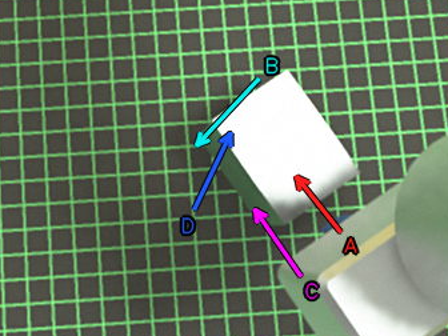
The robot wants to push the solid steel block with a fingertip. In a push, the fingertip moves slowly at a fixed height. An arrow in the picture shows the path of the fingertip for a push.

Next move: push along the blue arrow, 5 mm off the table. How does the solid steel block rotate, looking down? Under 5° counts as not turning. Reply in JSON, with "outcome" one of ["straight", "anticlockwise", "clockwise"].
{"outcome": "clockwise"}
